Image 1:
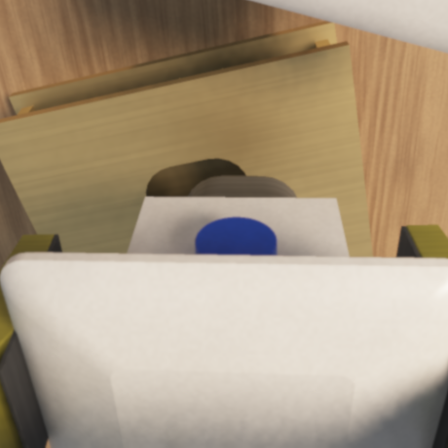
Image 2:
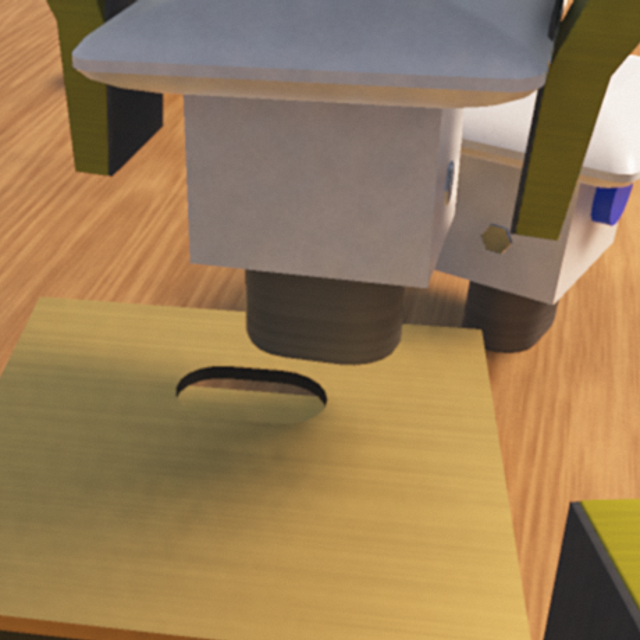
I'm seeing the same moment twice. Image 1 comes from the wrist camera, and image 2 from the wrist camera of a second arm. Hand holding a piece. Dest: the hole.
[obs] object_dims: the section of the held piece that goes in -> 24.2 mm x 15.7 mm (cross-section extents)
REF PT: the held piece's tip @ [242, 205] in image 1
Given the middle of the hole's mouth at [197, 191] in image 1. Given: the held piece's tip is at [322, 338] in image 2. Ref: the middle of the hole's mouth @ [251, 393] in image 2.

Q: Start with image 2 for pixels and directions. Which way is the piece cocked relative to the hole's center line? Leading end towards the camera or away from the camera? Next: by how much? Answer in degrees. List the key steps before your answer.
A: Leading end at [322, 338]
50 mm back along its center line: [332, 9]
If it were straight, that would be at [354, 10]
The difference has a component of 1.7 px away from the camera
At about 2.03 px/mm, that's 1.7 / 2.03 = 0.8 mm
Its rear end leans asin(0.8 / 50) = 1° that way, so its leading end points towards the camera
So: Towards, 1°
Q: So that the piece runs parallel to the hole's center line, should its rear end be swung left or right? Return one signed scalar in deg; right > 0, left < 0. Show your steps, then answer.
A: Leading end at [322, 338]
50 mm back along its center line: [332, 9]
If it were straight, that would be at [354, 10]
The difference has a component of 22.5 px left
At about 7.62 px/mm, that's 22.5 / 7.62 = 3.0 mm
Its rear end leans asin(3.0 / 50) = 3° that way, so its leading end points right
So: 3
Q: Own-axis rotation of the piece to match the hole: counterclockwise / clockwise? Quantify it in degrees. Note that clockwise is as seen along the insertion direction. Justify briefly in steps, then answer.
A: Across its leading end, its midline runs from [252, 329] to [395, 347]
Matched to the hole, that would run from [250, 336] to [396, 340]
So it's rolled about 11° clockwise
So: Counterclockwise, 11°
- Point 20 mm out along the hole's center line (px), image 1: [194, 243]
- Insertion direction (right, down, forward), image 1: [0.01, -0.52, 0.85]
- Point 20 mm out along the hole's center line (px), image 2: [257, 283]
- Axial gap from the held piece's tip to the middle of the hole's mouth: 10.9 mm
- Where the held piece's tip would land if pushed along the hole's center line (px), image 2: [317, 396]
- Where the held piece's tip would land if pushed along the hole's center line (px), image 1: [240, 180]
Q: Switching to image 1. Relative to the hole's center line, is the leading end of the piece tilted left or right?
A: Right
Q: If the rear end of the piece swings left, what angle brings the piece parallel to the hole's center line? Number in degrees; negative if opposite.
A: -4
